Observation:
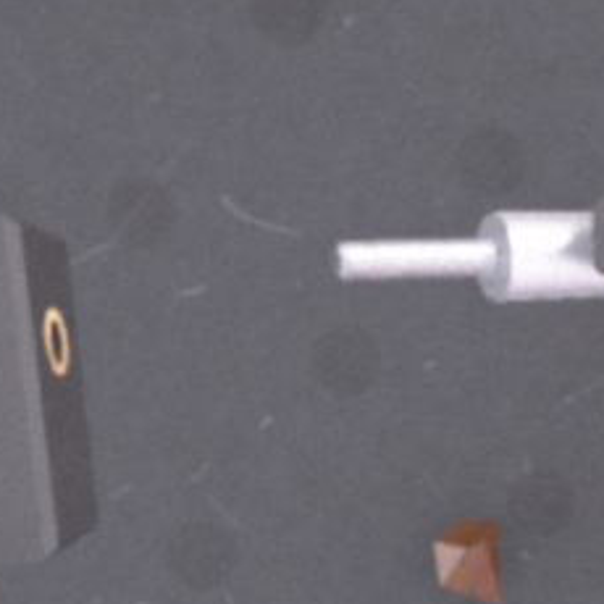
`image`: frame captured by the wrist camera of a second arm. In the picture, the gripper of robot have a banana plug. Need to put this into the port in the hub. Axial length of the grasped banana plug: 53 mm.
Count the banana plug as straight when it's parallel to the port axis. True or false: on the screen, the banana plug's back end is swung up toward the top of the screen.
False

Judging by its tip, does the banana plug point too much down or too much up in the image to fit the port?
up

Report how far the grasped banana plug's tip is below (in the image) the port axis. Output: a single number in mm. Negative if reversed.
-5.8

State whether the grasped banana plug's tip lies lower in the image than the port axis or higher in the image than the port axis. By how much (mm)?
5.8 mm higher

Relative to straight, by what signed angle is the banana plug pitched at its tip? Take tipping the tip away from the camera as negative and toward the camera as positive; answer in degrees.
+19°

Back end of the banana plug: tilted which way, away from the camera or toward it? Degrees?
Away from the camera, 19°
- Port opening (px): (56, 341)
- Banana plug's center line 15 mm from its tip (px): (469, 257)
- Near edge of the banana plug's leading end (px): (341, 260)
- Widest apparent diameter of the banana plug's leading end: 27 px
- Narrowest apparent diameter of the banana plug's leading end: 9 px
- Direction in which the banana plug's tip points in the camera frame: [-0.88, 0.09, -0.46]
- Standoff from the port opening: 28.2 mm
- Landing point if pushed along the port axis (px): (49, 283)
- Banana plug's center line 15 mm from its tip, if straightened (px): (481, 249)
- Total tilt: 20°
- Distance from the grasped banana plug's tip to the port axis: 5.8 mm
